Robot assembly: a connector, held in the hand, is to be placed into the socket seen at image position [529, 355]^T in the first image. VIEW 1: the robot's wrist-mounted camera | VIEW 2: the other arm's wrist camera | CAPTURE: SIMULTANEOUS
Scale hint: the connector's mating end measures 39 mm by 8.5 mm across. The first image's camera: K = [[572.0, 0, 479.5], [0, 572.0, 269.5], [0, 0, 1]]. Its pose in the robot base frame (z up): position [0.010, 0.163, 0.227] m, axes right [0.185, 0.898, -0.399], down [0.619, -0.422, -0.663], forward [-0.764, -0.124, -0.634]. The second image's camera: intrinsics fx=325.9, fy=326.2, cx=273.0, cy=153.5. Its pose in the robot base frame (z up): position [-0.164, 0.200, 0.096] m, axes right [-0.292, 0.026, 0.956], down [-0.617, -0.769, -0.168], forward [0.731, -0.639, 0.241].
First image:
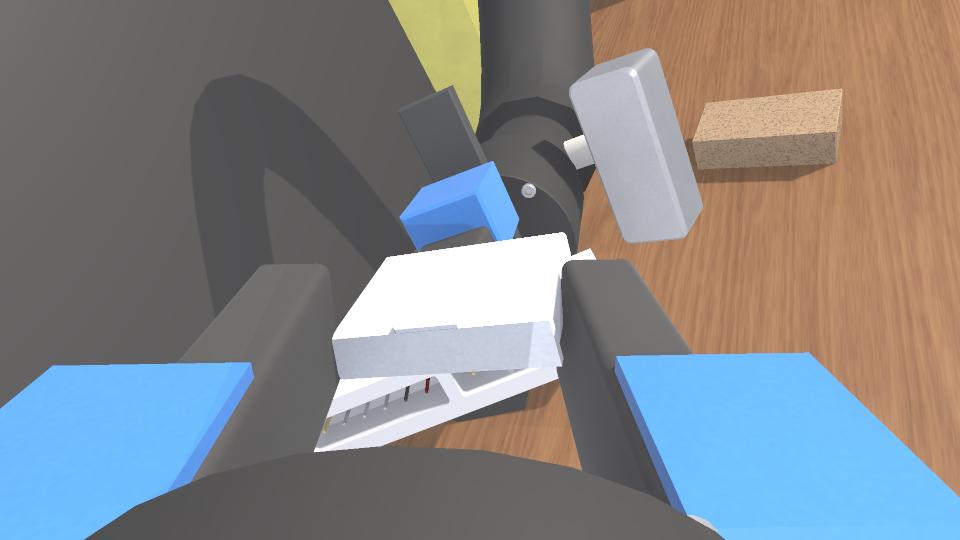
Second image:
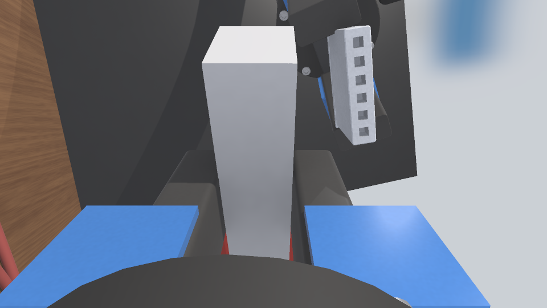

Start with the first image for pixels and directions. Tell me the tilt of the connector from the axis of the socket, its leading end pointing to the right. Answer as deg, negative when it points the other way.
16

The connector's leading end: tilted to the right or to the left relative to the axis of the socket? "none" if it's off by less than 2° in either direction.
right

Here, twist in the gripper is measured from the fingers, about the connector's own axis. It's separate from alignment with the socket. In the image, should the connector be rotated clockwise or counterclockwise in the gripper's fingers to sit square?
clockwise

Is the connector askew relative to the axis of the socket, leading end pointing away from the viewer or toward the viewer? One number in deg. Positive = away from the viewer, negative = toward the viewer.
-8

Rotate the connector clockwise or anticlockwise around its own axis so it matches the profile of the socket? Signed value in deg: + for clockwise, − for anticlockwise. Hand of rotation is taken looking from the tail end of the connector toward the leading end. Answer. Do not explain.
-9

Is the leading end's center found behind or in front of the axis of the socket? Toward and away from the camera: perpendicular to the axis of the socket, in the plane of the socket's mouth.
in front

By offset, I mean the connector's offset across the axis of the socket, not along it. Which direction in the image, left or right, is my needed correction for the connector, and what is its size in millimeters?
Right, 9.0 mm

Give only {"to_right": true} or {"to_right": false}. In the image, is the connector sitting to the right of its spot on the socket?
{"to_right": false}
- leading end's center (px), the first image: (476, 262)
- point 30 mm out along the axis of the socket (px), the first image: (544, 436)
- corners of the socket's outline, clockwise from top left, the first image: (448, 370), (598, 310), (610, 340), (463, 397)
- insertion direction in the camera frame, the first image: [-0.02, -0.40, 0.92]
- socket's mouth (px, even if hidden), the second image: (260, 109)
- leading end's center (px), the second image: (361, 89)
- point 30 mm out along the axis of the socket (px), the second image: (264, 69)
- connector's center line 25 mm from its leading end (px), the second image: (343, 79)
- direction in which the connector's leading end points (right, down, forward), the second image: [0.03, 0.35, -0.94]
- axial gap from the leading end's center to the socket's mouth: 13.0 mm
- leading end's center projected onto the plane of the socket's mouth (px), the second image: (369, 108)
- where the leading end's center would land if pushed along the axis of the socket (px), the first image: (475, 240)

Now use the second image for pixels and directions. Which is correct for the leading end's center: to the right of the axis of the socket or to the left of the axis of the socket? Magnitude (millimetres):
right, 32.5 mm
